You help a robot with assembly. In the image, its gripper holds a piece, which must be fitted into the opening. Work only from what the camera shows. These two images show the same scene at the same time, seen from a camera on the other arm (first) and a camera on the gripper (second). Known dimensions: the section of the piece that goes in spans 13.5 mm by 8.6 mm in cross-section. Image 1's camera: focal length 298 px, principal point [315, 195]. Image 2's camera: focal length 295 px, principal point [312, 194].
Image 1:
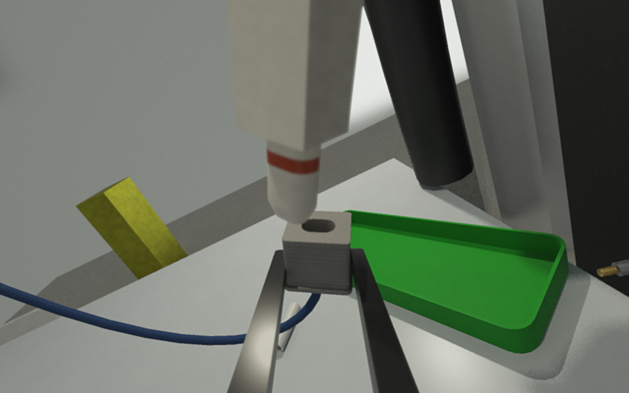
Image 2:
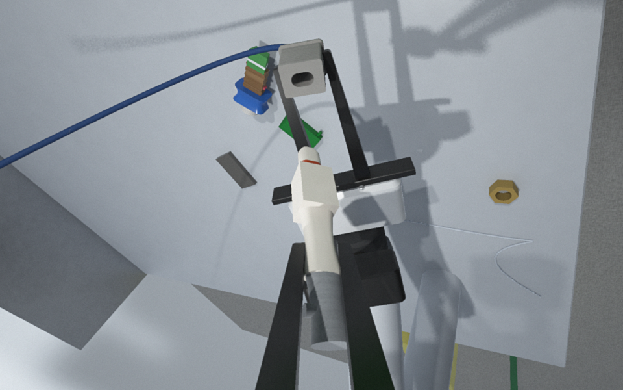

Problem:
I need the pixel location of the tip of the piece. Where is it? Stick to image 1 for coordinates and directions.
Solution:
[291, 215]
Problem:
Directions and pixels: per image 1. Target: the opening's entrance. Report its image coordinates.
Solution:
[318, 225]
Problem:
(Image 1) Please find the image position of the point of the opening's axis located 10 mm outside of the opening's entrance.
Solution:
[317, 204]
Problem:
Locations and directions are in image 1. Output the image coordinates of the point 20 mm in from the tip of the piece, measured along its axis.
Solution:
[293, 142]
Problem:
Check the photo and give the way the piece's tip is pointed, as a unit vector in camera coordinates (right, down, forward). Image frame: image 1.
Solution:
[-0.06, 0.87, 0.50]
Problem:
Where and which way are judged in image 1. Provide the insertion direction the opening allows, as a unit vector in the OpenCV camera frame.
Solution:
[0.04, 0.86, 0.51]
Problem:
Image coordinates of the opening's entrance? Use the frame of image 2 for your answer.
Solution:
[302, 79]
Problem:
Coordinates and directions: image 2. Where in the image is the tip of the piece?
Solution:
[308, 150]
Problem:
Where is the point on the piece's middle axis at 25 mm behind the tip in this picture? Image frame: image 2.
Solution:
[311, 178]
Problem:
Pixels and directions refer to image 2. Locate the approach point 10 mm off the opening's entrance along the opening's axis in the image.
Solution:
[302, 88]
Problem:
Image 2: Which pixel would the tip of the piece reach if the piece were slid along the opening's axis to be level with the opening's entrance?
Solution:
[308, 124]
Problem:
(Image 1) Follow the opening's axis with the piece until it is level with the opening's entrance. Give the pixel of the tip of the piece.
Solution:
[298, 288]
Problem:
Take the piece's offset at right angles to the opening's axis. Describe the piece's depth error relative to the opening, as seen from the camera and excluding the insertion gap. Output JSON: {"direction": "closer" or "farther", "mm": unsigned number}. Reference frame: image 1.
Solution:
{"direction": "closer", "mm": 31}
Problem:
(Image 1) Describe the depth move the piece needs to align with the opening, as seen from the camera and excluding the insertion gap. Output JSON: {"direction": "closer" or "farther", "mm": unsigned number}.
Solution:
{"direction": "farther", "mm": 31}
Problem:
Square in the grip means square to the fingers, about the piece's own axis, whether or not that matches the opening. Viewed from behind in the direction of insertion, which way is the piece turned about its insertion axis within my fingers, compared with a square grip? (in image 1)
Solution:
Clockwise
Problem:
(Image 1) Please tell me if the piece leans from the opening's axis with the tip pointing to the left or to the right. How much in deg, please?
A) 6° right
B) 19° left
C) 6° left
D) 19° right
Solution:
C
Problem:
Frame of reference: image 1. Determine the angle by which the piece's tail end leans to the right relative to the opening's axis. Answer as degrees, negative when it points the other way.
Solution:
6
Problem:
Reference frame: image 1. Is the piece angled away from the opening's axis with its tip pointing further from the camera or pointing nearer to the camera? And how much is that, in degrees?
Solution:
1° nearer
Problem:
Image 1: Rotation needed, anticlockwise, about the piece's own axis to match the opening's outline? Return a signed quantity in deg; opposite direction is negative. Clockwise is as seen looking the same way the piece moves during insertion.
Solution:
29
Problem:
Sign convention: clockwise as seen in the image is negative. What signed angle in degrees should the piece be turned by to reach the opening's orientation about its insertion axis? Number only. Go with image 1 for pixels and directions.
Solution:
29
